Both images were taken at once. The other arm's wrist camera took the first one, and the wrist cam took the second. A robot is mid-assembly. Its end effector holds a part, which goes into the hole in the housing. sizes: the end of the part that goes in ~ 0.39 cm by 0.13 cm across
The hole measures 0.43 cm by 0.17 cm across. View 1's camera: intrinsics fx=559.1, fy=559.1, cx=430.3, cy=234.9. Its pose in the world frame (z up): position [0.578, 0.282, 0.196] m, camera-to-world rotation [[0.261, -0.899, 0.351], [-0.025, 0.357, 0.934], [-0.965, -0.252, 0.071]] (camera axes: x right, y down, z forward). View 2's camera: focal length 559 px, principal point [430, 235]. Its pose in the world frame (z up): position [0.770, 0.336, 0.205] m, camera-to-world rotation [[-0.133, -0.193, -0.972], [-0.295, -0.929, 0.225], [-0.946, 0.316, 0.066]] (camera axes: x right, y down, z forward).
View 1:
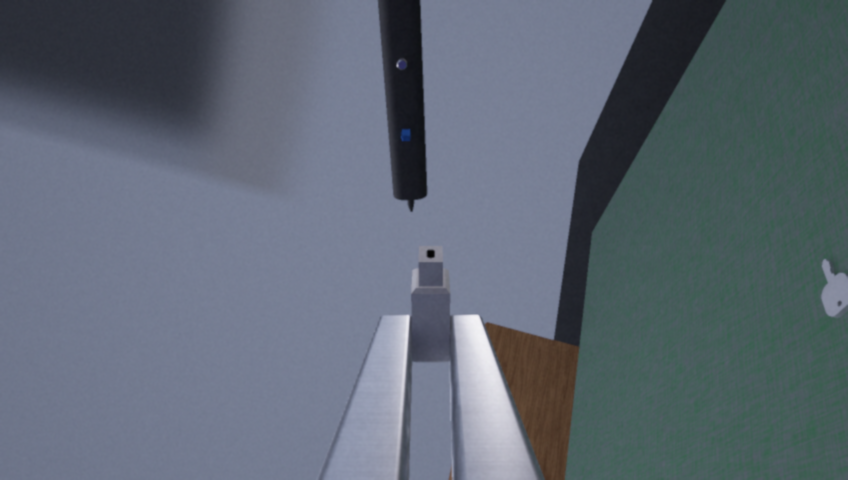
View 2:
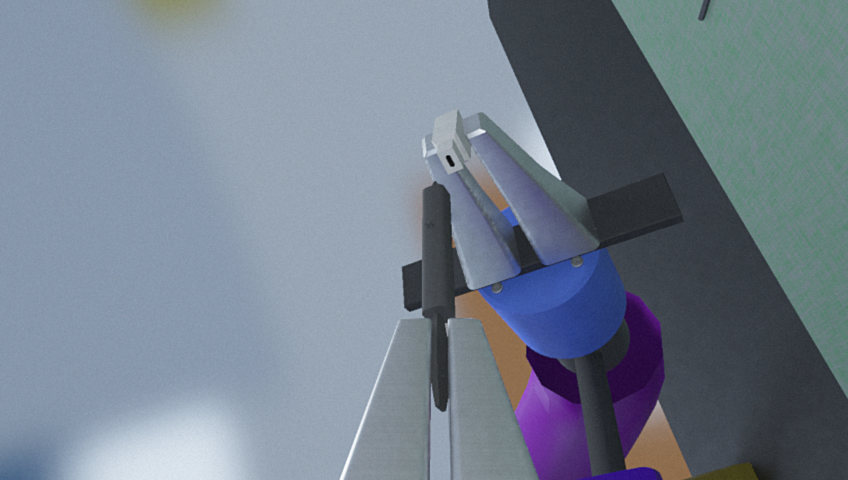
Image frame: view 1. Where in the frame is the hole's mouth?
[430, 253]

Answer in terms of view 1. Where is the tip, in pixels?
[411, 209]

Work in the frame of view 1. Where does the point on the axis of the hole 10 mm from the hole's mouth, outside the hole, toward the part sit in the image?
[430, 208]

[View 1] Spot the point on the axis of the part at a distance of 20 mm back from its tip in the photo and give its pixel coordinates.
[406, 116]

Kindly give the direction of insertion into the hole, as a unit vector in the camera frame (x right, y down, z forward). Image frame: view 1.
[0.00, 0.92, 0.40]

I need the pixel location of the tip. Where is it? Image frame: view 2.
[436, 182]

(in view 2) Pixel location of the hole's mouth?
[450, 161]

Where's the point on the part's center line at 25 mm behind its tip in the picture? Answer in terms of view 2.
[437, 251]

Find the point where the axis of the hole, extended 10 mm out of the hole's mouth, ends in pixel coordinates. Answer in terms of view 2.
[448, 178]

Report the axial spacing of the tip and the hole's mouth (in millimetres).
10

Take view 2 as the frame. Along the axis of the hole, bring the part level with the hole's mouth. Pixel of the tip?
[438, 165]

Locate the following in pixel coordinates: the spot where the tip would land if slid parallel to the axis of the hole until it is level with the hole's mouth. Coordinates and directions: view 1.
[412, 253]

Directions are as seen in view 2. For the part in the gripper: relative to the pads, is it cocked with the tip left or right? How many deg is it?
1.0 deg left

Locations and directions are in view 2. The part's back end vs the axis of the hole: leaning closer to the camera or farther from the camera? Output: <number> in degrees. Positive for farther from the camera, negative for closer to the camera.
12.0

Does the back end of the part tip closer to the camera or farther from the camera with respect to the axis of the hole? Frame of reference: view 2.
farther

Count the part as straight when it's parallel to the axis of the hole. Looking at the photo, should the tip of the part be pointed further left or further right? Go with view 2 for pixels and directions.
It should be pointed further right.

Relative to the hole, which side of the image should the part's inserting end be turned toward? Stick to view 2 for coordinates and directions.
Right

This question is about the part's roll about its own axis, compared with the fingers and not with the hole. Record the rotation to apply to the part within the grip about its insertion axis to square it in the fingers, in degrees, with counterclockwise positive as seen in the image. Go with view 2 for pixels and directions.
-27.8°

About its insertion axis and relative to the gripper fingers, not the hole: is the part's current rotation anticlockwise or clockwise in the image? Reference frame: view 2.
anticlockwise

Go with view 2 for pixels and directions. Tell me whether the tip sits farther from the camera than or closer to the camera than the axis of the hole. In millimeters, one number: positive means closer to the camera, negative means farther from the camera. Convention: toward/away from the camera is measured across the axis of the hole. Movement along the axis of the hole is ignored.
-2

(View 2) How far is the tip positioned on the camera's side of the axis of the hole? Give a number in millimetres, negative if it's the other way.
-2
